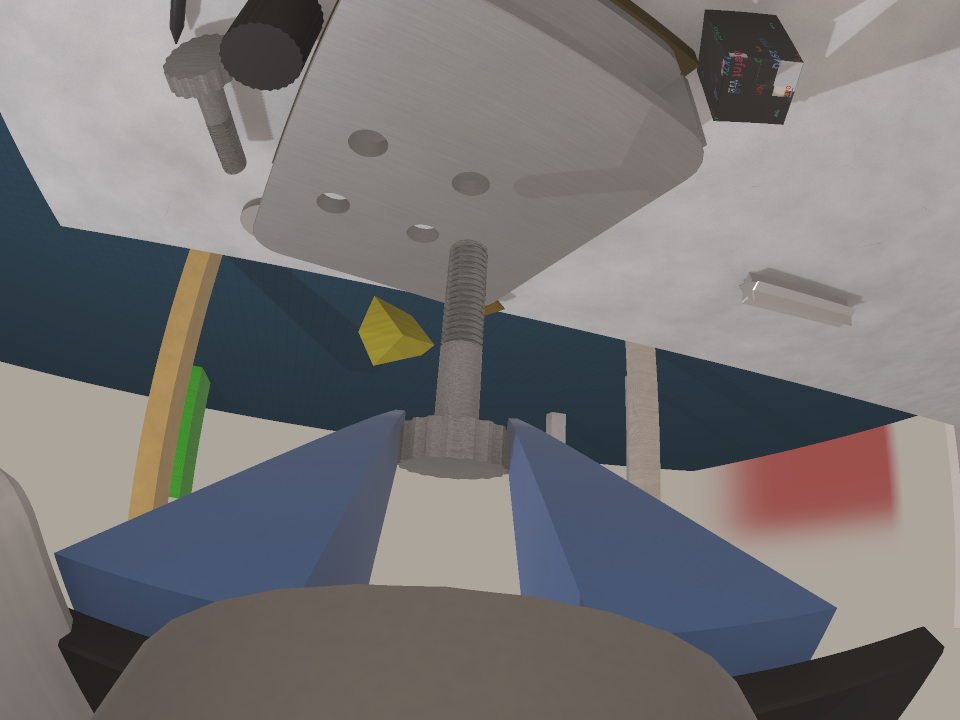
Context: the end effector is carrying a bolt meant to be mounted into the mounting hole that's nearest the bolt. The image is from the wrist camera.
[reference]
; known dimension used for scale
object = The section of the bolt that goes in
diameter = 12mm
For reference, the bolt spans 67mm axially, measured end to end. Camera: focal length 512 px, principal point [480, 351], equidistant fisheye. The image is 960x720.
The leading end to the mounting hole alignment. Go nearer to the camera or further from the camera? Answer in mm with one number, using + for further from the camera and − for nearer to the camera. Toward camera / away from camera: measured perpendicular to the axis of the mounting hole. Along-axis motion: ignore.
-3.7

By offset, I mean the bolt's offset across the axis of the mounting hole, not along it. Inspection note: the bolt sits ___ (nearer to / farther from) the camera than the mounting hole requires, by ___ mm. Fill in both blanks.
Farther from, 3.7 mm

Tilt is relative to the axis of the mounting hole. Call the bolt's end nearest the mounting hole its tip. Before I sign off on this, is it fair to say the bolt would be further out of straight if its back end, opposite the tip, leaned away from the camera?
No

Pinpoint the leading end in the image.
[469, 250]

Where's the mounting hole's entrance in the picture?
[470, 184]

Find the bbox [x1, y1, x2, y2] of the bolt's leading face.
[450, 239, 487, 260]

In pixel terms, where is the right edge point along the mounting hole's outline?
[489, 185]

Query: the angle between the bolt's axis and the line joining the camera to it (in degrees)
54

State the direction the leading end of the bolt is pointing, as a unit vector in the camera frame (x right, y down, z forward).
[0.05, -0.91, 0.41]

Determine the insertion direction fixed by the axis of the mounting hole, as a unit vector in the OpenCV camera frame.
[0.06, -0.93, 0.36]

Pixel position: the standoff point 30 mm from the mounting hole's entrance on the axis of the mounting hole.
[464, 262]

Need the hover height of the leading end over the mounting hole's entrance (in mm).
23.3

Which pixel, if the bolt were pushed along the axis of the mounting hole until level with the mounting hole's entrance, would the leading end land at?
[473, 191]

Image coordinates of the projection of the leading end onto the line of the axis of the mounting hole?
[465, 243]
